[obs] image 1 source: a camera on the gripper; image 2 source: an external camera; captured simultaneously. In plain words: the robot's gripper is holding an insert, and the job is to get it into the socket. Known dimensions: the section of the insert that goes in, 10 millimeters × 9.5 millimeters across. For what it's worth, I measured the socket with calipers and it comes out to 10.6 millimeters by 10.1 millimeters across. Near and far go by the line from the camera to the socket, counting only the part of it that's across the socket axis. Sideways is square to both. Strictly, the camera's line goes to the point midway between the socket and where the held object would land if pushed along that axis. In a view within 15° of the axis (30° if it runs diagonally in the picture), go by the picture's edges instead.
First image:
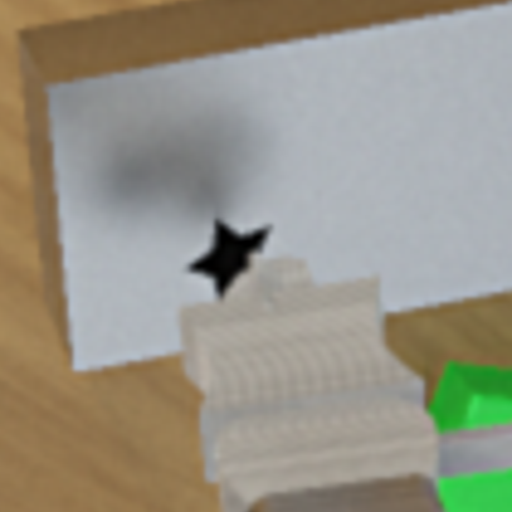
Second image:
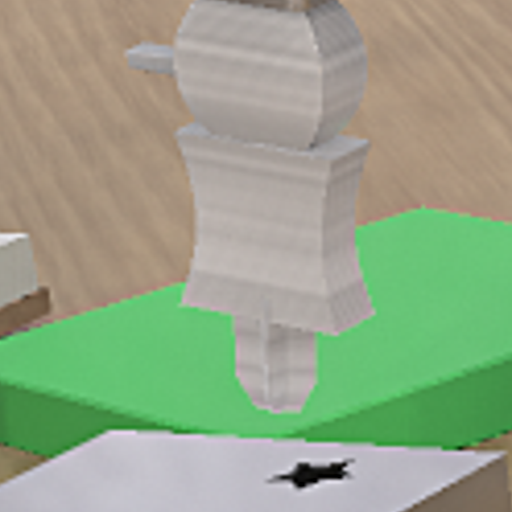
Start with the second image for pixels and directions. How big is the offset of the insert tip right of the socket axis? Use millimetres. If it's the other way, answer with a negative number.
-3

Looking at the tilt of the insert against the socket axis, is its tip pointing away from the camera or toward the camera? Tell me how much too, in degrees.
away, 5°

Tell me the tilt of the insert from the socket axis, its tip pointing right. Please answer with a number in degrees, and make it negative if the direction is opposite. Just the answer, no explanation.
-7

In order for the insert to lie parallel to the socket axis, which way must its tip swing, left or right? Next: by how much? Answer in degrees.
right, 7°
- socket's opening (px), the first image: [233, 259]
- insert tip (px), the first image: [264, 271]
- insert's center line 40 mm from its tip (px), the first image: [322, 466]
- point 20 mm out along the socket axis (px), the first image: [283, 337]
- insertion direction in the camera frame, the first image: [-0.15, -0.57, 0.81]
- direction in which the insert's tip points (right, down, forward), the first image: [0.00, -0.60, 0.80]
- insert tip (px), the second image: [280, 406]
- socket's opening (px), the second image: [313, 474]
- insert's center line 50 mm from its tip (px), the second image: [268, 4]
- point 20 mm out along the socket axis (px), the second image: [287, 317]
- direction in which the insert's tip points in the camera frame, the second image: [-0.01, 0.89, 0.46]
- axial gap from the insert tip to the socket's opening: 10 mm
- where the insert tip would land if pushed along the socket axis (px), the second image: [292, 481]
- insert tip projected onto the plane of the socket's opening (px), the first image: [241, 236]
